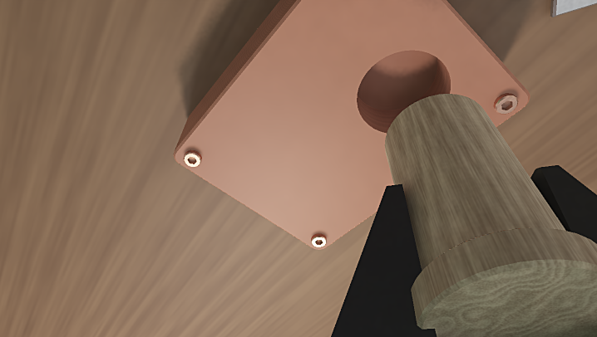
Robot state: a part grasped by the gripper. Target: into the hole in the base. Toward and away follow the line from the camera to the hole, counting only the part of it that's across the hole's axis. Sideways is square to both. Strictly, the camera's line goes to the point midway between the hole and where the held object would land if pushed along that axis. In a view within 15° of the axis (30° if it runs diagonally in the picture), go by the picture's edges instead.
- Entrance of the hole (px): (402, 95)
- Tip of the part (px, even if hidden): (434, 135)
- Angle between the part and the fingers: 18 degrees
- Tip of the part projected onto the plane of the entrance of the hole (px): (406, 74)
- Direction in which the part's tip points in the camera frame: [0.07, -0.65, 0.76]
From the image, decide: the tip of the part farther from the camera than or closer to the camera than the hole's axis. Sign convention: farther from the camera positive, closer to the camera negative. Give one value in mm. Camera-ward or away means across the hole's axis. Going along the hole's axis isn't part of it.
-4.9
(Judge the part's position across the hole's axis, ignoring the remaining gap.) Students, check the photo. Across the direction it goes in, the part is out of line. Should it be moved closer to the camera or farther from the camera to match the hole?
Farther
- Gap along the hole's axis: 28.8 mm
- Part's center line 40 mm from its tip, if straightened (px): (510, 303)
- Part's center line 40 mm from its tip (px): (508, 303)
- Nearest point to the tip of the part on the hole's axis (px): (428, 158)
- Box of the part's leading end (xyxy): [390, 97, 479, 169]
